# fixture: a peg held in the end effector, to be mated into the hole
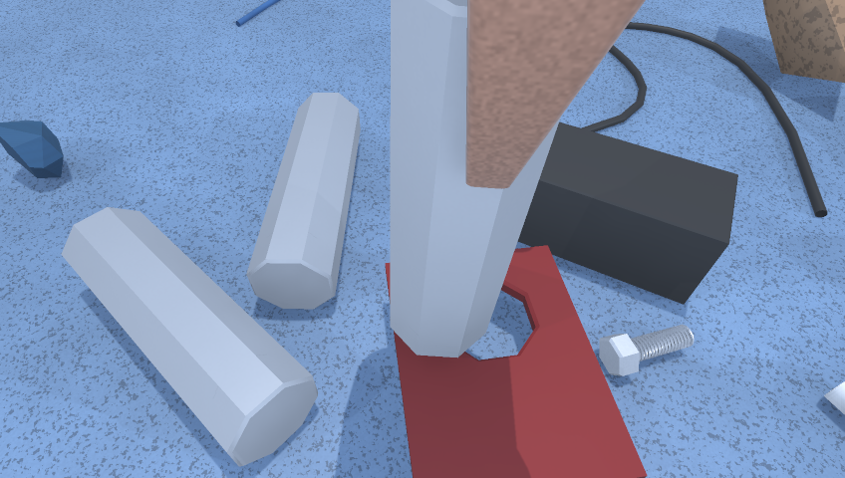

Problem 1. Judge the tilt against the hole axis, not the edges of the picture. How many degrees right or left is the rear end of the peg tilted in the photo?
3° right.
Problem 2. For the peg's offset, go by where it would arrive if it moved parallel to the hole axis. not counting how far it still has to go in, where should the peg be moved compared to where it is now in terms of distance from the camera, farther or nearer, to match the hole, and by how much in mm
farther, 5.3 mm
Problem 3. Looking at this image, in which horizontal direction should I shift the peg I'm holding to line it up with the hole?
To the right.
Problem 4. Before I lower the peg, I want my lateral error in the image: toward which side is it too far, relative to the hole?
The left.
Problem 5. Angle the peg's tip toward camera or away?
toward
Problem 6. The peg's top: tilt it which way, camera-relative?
Away from the camera.
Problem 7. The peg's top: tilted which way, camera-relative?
Toward the camera.
